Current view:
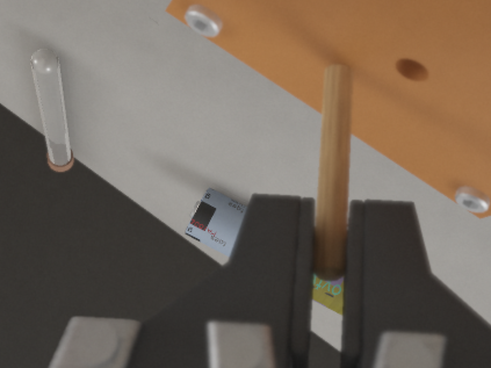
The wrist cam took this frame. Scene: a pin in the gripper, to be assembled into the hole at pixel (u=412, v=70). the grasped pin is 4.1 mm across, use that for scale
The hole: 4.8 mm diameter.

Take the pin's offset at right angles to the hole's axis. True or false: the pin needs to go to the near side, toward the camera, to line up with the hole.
True

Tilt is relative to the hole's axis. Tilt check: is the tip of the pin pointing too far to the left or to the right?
left

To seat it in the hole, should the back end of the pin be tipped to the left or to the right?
left

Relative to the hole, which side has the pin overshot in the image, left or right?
Left

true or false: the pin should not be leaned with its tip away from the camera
true

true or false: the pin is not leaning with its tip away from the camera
false
